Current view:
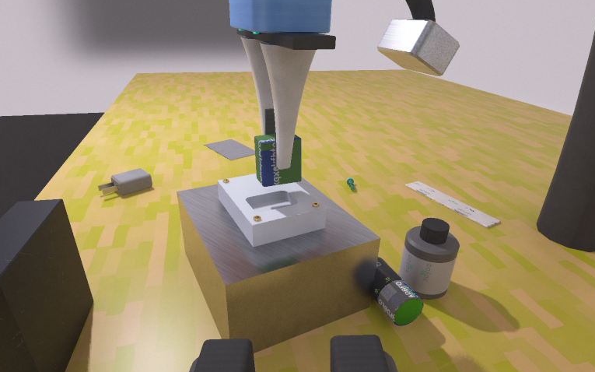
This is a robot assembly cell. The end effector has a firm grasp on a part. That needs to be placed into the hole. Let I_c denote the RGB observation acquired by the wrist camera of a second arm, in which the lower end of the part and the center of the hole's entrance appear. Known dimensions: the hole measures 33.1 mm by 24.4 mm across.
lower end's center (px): (278,179)
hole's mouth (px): (271,200)
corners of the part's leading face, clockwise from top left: (255,177), (292,172), (302,181), (263,187)
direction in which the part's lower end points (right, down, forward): [0.01, 0.91, 0.42]
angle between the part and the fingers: 3°
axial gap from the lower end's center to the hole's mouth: 11.8 mm
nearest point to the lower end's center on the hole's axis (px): (271,185)
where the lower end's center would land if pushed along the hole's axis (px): (278,193)
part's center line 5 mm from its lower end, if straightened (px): (278,173)

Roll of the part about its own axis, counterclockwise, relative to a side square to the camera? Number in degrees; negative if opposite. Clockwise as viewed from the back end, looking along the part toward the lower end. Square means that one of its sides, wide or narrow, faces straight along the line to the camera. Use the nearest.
+18

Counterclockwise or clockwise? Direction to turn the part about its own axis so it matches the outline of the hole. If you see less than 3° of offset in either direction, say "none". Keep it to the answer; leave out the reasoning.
counterclockwise

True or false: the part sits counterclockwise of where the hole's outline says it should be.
False.

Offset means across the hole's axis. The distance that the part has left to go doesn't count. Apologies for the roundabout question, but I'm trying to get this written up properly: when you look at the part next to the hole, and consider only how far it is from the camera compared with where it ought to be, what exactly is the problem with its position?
It's too far from the camera

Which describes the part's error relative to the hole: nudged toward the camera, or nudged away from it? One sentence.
It's nudged away from the camera.
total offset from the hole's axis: 12.0 mm
